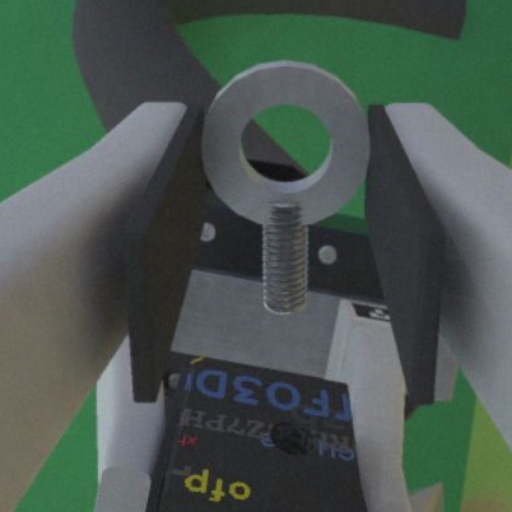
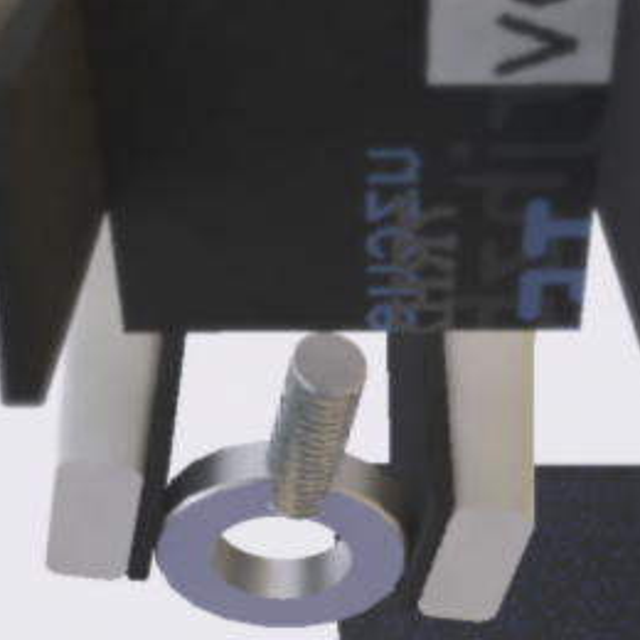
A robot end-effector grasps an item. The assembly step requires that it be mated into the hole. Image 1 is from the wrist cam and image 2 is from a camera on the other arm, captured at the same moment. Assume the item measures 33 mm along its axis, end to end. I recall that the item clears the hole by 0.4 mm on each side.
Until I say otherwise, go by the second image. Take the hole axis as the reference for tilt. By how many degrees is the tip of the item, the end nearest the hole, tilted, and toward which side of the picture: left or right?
11° to the right
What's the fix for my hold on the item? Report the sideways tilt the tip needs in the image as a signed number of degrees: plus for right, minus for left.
-11°
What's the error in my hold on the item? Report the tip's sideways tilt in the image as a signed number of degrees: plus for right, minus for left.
11°
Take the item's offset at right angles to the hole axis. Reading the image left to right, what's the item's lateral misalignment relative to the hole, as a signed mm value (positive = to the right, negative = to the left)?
-5 mm
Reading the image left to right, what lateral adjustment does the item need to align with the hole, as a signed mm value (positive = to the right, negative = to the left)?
+5 mm
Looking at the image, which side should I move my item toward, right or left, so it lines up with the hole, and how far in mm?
Right, 5 mm
